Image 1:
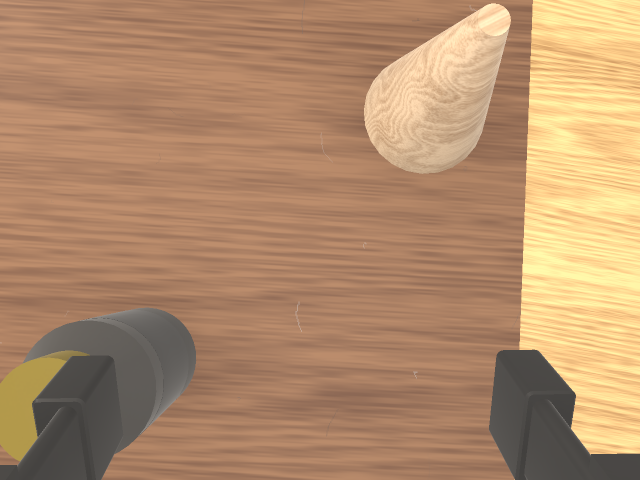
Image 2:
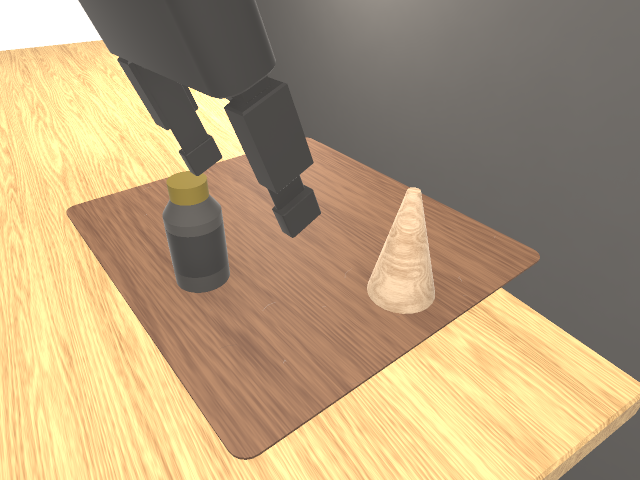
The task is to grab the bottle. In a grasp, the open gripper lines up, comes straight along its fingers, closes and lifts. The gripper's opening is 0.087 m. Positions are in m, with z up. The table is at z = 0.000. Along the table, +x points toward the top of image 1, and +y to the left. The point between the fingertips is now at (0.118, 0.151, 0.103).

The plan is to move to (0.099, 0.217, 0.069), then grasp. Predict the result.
It's held firmly, and lifts cleanly.

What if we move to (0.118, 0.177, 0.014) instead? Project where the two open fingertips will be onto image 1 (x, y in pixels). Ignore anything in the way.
(131, 345) and (350, 342)

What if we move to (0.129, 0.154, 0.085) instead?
(135, 339) and (459, 335)
